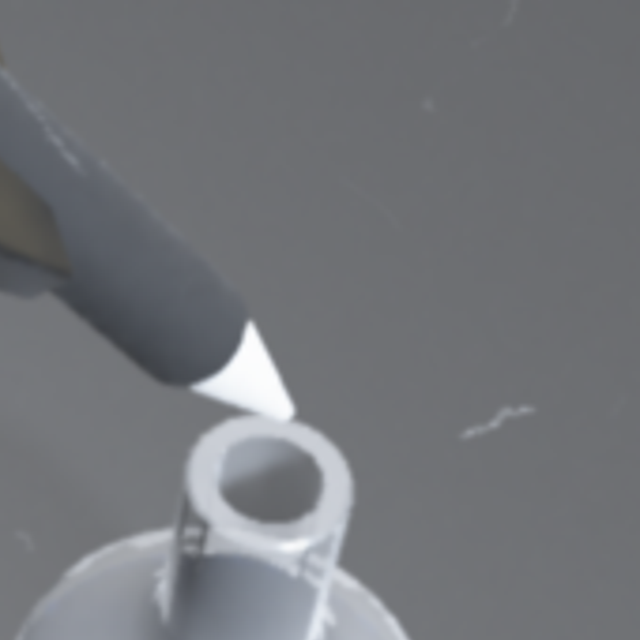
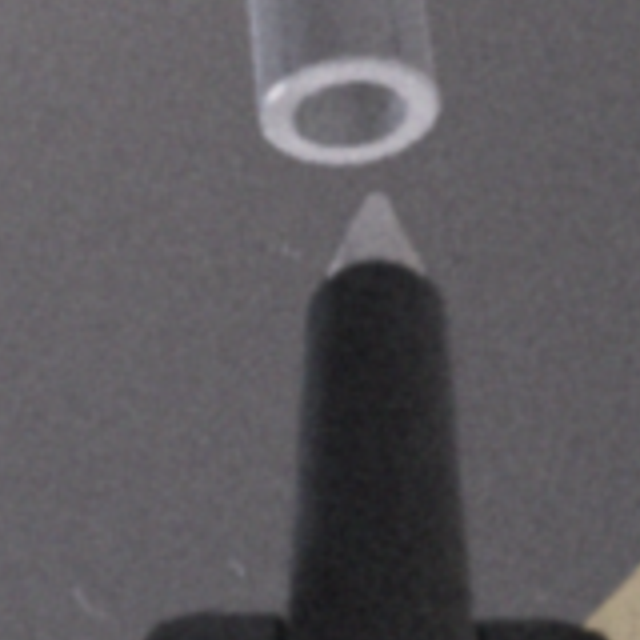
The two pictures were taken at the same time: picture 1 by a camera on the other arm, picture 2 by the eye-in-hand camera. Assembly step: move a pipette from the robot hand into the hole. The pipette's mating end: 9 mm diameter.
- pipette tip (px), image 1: (282, 411)
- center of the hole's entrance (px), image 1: (269, 479)
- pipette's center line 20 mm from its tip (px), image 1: (192, 331)
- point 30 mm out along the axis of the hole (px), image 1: (317, 266)
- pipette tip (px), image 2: (376, 203)
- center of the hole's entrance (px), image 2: (350, 115)
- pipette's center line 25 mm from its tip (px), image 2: (377, 356)
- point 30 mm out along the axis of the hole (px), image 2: (391, 450)
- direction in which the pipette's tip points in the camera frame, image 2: [0.00, -0.28, 0.96]
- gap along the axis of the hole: 8.4 mm
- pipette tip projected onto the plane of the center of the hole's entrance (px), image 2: (365, 117)
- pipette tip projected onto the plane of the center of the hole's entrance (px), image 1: (269, 467)
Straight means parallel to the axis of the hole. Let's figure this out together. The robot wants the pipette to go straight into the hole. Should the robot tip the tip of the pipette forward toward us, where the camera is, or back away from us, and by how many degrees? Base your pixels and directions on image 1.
Forward toward us, 23 degrees.
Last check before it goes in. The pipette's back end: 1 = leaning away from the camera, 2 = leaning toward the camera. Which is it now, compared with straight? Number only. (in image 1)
2
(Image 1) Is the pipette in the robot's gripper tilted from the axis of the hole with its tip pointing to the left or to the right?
right
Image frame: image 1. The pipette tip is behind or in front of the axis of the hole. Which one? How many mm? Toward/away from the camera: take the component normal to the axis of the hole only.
1.3 mm behind
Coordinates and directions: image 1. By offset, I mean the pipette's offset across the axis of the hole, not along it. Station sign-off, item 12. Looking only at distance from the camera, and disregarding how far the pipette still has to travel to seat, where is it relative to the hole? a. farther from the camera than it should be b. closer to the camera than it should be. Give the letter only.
a
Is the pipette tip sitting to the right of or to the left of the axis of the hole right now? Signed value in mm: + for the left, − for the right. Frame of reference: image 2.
-1.2
